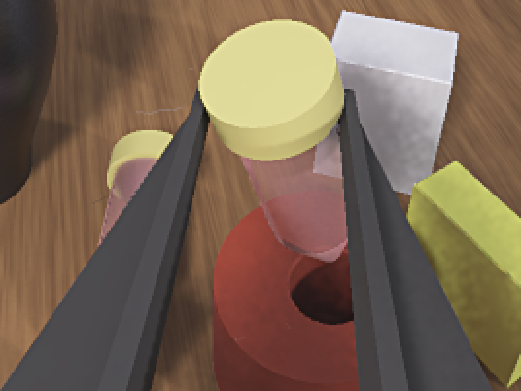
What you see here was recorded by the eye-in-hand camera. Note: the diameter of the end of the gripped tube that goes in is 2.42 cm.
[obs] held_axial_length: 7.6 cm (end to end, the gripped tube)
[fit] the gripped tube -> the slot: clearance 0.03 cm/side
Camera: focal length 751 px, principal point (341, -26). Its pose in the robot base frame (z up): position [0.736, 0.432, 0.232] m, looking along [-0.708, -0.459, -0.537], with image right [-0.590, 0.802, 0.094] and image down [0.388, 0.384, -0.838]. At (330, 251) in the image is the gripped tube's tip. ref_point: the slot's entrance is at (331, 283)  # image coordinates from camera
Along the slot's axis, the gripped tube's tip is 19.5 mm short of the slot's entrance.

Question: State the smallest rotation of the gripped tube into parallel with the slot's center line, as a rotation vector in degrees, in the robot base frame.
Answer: [-6, -16, 0]
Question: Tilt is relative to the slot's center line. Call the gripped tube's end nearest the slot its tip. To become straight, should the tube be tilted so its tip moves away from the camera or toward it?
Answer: It should be tilted so its tip moves toward the camera.
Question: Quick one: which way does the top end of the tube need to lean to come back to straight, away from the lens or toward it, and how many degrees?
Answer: Away from the lens, 11°
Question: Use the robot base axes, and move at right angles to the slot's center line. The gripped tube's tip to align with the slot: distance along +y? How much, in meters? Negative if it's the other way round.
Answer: -0.0006
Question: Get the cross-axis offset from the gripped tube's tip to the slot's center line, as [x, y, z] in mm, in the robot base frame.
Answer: [-4.1, -0.6, 0.0]
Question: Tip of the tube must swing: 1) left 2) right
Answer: 1
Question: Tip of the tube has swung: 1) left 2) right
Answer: 2
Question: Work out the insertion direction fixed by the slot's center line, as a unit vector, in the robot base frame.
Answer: [0.00, 0.00, -1.00]
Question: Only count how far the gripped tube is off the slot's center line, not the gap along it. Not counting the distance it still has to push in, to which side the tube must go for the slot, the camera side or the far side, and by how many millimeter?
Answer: To the far side, 3.9 mm.
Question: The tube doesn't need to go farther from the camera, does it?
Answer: Yes, it does.
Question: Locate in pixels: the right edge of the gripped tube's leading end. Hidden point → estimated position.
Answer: (340, 251)
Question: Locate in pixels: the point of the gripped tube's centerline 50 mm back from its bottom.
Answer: (292, 144)
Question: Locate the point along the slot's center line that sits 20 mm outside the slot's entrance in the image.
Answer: (337, 239)
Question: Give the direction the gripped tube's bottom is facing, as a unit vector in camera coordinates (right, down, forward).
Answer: [0.16, 0.74, 0.66]
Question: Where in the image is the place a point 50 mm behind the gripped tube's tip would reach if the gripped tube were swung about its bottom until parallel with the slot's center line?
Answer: (348, 117)
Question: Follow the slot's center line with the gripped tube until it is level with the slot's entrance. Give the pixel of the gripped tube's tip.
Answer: (324, 294)
